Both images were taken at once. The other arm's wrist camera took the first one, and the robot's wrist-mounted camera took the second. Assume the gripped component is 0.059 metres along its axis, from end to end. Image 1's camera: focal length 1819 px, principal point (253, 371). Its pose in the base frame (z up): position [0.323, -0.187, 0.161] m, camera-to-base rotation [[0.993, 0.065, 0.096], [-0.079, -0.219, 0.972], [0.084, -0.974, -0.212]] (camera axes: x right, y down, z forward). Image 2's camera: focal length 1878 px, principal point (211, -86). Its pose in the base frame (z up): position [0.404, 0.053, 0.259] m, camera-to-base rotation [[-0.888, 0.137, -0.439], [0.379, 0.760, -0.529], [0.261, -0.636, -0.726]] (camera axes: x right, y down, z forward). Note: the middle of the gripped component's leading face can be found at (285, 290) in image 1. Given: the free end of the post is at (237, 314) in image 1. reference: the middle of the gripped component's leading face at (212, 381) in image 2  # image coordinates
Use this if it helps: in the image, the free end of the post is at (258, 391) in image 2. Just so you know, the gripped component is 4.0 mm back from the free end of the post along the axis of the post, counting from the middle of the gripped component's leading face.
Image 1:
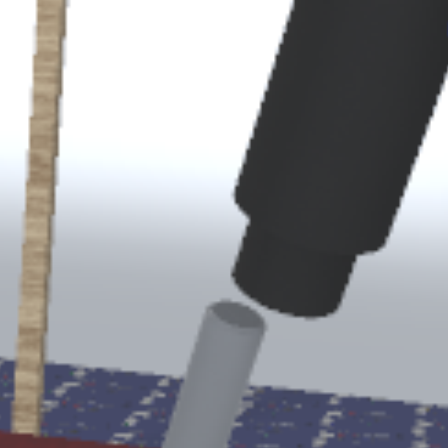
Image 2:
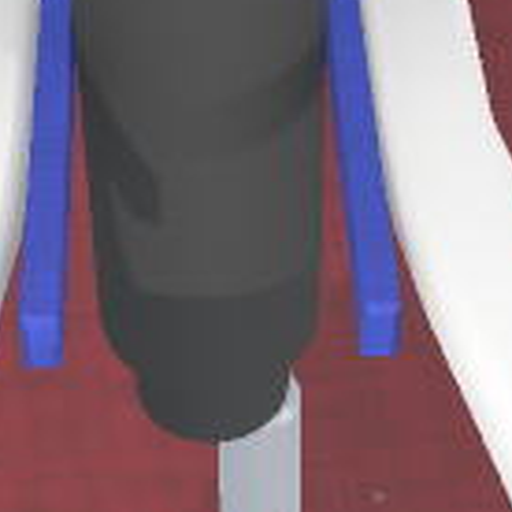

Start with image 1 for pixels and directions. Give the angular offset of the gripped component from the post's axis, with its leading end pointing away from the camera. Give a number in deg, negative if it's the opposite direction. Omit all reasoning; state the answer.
0
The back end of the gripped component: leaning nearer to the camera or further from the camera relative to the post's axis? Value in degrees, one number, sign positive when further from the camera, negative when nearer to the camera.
0
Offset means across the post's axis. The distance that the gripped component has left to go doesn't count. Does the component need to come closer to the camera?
Yes.
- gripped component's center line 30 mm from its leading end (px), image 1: (372, 31)
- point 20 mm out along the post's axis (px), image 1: (291, 148)
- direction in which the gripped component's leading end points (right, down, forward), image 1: [-0.28, 0.84, 0.47]
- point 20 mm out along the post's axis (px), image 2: (256, 218)
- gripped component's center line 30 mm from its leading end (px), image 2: (202, 101)
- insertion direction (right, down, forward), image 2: [0.02, 0.79, 0.61]
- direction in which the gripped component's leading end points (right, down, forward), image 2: [0.02, 0.79, 0.61]
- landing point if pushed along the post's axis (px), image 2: (213, 413)
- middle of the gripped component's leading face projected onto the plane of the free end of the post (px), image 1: (275, 321)
